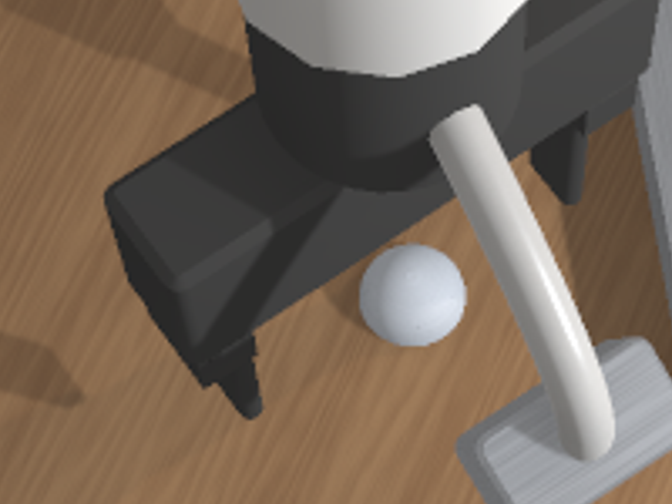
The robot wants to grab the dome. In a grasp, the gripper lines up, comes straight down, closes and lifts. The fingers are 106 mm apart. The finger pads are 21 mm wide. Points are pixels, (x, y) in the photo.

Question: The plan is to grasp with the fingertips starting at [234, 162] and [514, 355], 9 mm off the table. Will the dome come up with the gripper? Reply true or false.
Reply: false
